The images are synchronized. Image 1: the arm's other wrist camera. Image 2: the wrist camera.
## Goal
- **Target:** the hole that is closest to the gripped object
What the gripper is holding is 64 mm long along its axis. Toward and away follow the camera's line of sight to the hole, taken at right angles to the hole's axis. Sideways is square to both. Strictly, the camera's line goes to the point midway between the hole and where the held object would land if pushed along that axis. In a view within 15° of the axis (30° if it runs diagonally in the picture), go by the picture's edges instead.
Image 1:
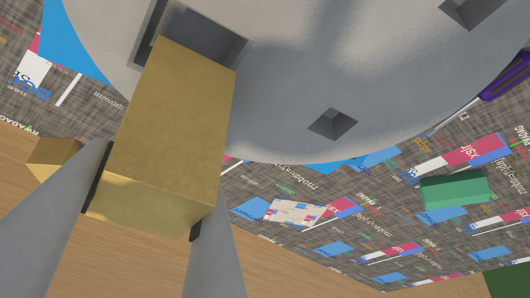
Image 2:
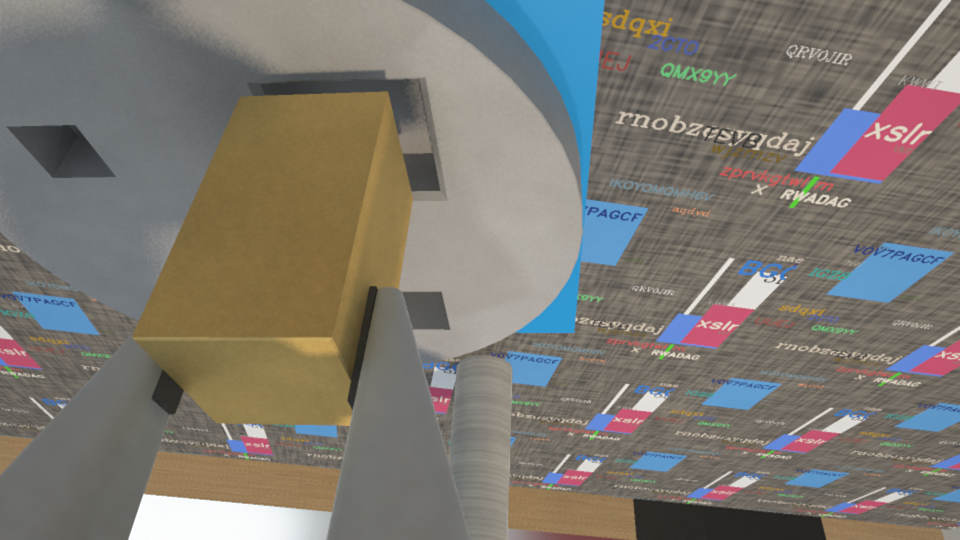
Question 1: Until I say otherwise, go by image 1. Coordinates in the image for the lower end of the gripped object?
(184, 80)

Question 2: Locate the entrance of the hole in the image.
(187, 54)

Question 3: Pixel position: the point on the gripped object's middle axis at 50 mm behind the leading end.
(157, 175)

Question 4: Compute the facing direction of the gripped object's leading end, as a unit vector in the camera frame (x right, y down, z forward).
[0.05, -0.79, 0.60]

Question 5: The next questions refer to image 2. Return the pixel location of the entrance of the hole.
(356, 147)

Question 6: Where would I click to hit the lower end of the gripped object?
(333, 150)

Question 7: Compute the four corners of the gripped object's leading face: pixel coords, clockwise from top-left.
(240, 95), (388, 90), (413, 197), (288, 200)

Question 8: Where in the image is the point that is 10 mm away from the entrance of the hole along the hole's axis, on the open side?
(350, 174)

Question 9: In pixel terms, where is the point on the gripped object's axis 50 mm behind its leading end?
(284, 322)

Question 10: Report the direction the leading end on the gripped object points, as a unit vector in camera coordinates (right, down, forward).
[0.05, -0.79, 0.60]

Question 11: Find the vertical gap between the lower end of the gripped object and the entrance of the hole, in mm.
8.5 mm

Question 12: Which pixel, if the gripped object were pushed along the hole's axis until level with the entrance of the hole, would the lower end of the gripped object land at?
(339, 126)

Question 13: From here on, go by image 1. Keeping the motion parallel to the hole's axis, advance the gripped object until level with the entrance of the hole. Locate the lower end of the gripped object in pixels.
(187, 68)

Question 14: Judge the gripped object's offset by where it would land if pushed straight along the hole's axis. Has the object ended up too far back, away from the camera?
Yes

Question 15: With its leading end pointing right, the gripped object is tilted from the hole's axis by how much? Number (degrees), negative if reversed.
1

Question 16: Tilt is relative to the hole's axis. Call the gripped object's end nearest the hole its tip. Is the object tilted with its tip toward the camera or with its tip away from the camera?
It's tilted 2° with its tip toward the camera.

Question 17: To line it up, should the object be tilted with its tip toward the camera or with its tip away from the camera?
Tilt it 2° with its tip away from the camera.

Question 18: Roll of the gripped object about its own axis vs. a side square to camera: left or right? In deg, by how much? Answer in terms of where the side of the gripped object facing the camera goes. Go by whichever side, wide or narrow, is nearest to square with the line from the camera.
Right, 10 deg

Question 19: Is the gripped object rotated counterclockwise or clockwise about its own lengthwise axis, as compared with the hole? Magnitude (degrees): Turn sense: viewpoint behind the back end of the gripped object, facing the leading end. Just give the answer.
0 deg

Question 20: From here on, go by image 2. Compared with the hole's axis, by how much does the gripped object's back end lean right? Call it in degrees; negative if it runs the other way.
-1
